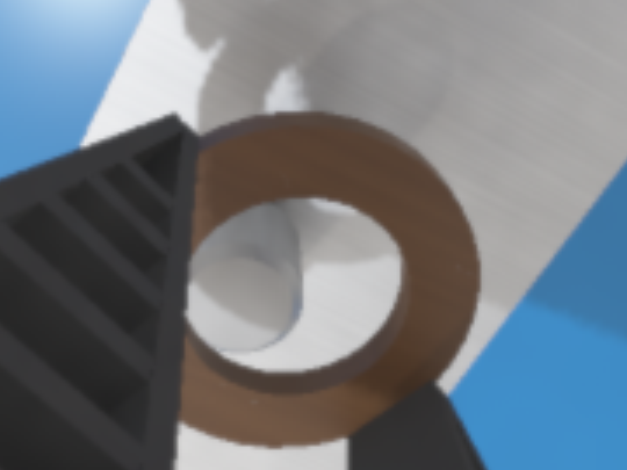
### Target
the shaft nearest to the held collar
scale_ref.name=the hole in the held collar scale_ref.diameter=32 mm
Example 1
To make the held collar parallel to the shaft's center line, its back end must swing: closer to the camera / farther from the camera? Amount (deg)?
Closer, 1°
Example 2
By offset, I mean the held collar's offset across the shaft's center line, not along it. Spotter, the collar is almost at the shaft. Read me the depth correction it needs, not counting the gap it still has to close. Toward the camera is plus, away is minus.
-17.3 mm
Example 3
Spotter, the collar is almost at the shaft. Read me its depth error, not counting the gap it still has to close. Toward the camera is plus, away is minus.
+17.3 mm
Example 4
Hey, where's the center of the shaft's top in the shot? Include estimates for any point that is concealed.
[238, 305]
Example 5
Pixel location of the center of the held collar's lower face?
[291, 281]
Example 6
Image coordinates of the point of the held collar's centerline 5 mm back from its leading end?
[295, 299]
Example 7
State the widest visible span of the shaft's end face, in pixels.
108 px
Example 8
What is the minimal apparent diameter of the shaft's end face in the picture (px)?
92 px
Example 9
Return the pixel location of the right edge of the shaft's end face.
[292, 305]
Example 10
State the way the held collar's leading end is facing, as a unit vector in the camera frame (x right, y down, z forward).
[-0.10, -0.47, 0.88]
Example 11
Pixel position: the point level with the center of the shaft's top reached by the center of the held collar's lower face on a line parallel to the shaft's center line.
[287, 214]
